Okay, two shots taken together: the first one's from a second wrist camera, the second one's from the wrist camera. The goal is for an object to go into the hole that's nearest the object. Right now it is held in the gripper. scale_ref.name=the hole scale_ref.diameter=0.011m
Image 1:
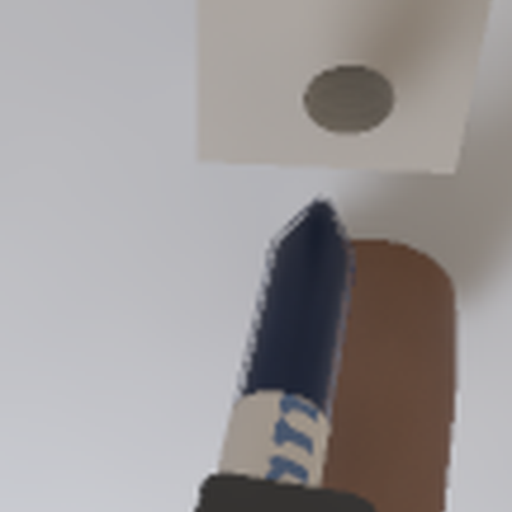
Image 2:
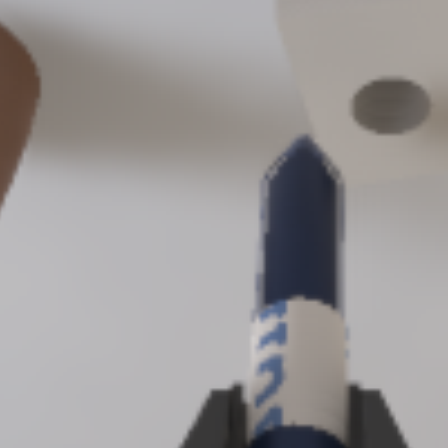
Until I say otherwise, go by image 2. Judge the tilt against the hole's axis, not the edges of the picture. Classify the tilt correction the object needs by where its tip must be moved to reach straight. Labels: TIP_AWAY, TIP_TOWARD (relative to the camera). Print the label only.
TIP_TOWARD

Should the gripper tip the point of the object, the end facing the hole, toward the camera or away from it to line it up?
Toward the camera

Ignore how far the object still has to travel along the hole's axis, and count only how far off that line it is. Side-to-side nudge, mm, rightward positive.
11.8 mm

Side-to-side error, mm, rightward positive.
-11.8 mm
